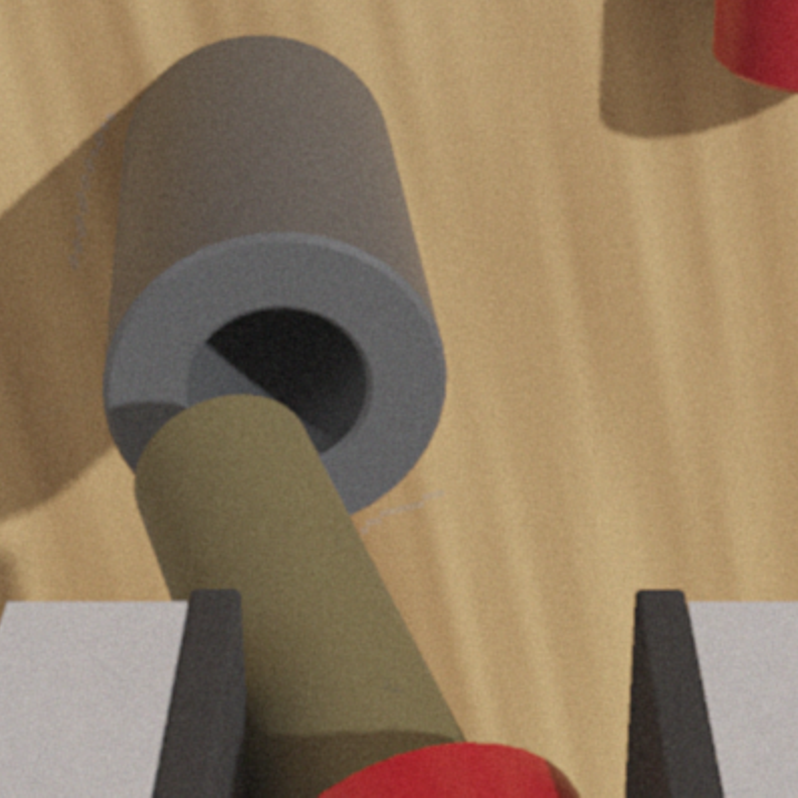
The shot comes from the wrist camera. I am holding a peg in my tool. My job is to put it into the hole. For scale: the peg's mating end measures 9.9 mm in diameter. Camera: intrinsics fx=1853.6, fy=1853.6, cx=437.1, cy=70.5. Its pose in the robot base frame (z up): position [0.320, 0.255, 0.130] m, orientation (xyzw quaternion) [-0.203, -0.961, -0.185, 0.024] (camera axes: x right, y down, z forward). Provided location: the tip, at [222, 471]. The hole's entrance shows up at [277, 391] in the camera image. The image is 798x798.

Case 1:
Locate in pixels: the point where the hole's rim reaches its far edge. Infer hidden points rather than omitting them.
[280, 469]

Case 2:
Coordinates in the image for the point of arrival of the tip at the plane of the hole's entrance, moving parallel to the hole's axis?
[221, 400]

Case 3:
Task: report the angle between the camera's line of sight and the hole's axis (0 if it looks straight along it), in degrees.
30.2

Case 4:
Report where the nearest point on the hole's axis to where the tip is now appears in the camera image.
[282, 461]

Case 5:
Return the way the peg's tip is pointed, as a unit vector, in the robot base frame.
[0.19, -0.18, -0.96]

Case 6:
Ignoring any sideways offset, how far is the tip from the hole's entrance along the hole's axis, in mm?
7.5 mm

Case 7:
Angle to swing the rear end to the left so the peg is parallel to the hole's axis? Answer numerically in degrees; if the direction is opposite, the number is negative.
14.1

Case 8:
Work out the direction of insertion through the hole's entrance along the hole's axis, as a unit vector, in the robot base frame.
[0.00, 0.00, -1.00]

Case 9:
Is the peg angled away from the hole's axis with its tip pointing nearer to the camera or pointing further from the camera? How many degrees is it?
5.9 degrees nearer

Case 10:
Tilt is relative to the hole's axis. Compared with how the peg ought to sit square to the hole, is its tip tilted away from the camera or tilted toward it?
Toward it

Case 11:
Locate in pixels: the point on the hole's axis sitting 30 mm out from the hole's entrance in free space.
[305, 743]

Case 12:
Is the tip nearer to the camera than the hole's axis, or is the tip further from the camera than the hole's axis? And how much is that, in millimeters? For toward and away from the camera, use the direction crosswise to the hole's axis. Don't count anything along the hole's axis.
0.3 mm further

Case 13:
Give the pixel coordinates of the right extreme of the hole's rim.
[367, 385]

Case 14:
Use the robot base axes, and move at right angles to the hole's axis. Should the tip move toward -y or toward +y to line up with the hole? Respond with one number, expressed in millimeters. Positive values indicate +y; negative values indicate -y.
0.9

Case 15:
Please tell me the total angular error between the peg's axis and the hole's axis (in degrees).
15.2
